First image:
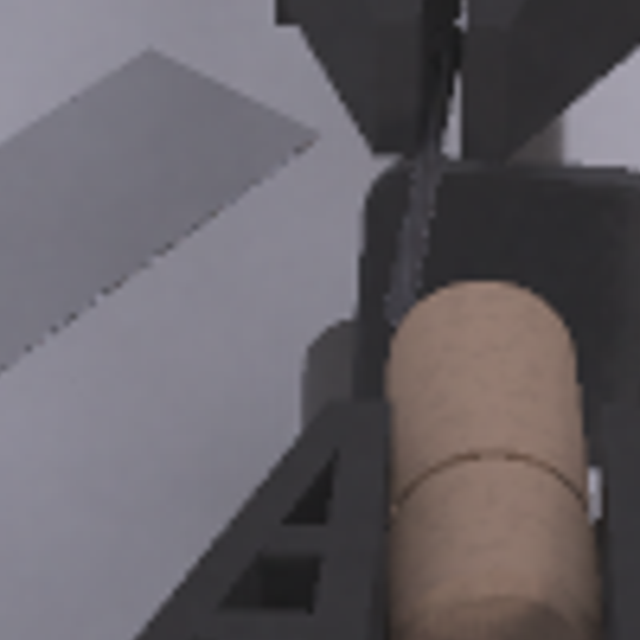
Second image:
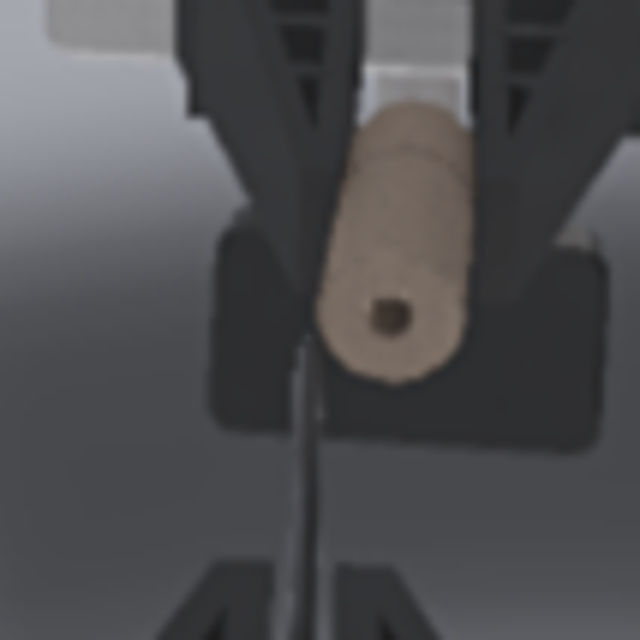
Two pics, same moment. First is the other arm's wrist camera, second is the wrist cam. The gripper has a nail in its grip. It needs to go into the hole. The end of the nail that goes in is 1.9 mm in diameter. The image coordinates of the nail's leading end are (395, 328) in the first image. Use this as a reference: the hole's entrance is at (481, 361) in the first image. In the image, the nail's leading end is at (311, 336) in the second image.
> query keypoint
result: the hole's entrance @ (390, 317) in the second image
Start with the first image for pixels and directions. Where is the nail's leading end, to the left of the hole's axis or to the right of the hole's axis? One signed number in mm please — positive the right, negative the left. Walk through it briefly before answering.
Tip at (395, 328), hole at (481, 361)
Gap along the axis ≈ 12.6 mm
Pushed straight in, it lands at (395, 423)
Its miss has a component of 87.5 px to the left
Scale that way ≈ 15.11 px/mm
Offset = 87.5 / 15.11 = 5.8 mm
=> -5.8
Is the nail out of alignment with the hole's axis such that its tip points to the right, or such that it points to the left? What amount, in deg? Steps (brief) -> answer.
Tip at (395, 328)
50 mm back along its center line: (445, 75)
If it were straight, that would be at (397, 45)
The difference has a component of 47.4 px to the right
At about 11.29 px/mm, that's 47.4 / 11.29 = 4.2 mm
Its back end leans asin(4.2 / 50) = 5° that way, so its tip points to the left
=> Left, 5 degrees
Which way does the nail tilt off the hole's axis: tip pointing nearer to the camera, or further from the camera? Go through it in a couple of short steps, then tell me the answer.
Tip at (395, 328)
50 mm back along its center line: (445, 75)
If it were straight, that would be at (397, 45)
The difference has a component of 29.8 px further from the camera
At about 10.42 px/mm, that's 29.8 / 10.42 = 2.9 mm
Its back end leans asin(2.9 / 50) = 3° that way, so its tip points nearer to the camera
=> Nearer
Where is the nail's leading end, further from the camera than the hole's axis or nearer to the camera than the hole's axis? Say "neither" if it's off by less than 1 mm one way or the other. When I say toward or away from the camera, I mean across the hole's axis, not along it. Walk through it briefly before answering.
Tip at (395, 328), hole at (481, 361)
Gap along the axis ≈ 12.6 mm
Pushed straight in, it lands at (395, 423)
Its miss has a component of 59.3 px further from the camera
Scale that way ≈ 13.43 px/mm
Offset = 59.3 / 13.43 = 4.4 mm
=> Further
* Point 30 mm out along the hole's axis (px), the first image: (470, 161)
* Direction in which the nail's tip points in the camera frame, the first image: [-0.06, 0.22, -0.97]
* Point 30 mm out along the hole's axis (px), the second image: (361, 511)
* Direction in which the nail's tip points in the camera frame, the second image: [0.03, -0.27, 0.96]
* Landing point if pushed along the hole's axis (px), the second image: (325, 264)
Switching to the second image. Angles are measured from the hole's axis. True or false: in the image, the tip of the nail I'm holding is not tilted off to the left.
False
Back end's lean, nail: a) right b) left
a
